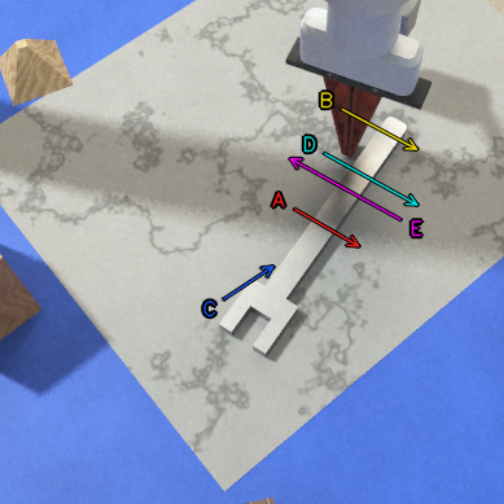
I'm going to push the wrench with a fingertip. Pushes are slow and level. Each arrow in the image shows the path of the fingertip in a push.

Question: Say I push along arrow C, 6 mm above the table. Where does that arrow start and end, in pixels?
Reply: From (223, 299) to (272, 266)

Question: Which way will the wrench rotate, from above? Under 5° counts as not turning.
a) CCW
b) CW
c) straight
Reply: c
